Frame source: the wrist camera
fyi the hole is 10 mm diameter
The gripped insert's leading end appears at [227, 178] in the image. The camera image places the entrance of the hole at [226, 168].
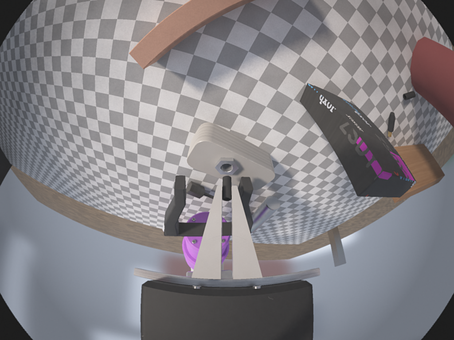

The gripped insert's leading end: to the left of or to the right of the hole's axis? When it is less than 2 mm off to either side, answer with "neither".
neither
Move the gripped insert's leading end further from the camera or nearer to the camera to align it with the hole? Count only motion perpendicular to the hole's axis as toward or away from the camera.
nearer
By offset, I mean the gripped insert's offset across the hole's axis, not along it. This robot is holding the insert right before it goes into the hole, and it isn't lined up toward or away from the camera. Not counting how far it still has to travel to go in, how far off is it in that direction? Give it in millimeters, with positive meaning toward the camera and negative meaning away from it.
-6.9 mm
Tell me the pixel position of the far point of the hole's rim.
[226, 171]
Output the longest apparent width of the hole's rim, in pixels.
12 px
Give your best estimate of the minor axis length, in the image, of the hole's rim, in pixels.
8 px
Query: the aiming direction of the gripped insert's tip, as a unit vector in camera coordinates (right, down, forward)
[0.00, -0.81, 0.59]
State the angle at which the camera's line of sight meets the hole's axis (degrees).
49 degrees
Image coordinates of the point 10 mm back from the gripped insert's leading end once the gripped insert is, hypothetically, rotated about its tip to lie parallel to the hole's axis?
[226, 188]
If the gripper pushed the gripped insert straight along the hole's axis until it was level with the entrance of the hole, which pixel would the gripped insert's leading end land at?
[227, 173]
